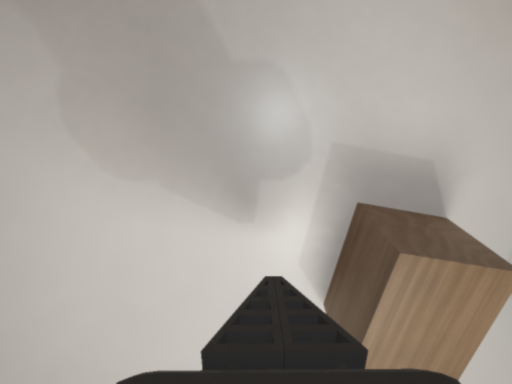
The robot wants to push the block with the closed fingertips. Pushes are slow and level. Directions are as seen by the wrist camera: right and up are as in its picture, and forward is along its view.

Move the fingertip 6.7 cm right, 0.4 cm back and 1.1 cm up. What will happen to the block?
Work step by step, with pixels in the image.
The push goes from [273, 286] to [402, 267].
In the image, it goes mostly right.
The center of mass is at [400, 292]. Projected to the push's height, it's at [410, 305].
The push's line passes above the center of mass.
Pushing right, above the center of mass, turns it clockwise.
Answer: It slides, and turns clockwise by about 25° (seen from above).

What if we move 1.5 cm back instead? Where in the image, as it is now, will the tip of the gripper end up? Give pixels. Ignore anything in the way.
[274, 296]

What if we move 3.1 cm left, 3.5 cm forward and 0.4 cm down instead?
[222, 276]

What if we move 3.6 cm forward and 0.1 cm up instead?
[269, 267]

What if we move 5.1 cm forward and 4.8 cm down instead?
[268, 330]

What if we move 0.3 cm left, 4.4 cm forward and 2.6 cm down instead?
[265, 303]
